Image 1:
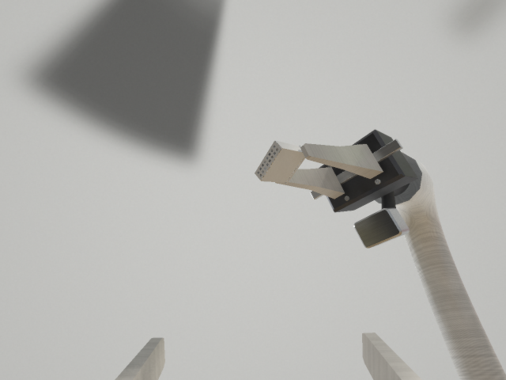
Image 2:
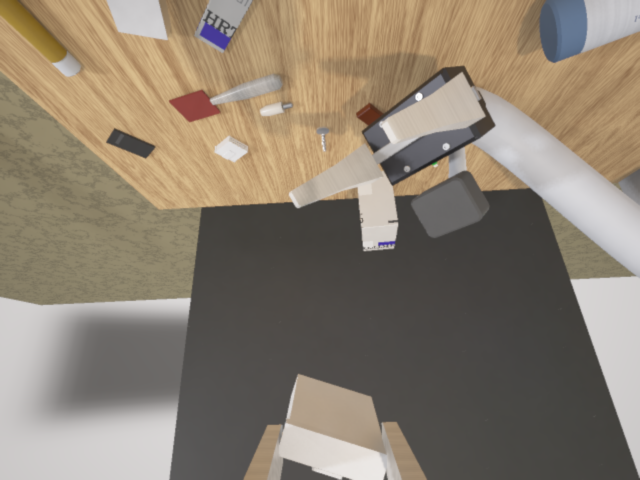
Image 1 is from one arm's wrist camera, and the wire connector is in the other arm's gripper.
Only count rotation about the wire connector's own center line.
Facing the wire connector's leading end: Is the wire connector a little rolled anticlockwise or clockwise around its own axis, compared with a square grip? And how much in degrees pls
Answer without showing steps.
19.2 deg anticlockwise
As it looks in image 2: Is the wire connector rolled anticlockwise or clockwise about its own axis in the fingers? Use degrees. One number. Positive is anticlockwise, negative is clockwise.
-19.2
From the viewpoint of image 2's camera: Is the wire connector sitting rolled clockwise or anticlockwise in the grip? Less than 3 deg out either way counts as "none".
Clockwise
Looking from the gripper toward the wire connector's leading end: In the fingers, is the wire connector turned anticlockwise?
No
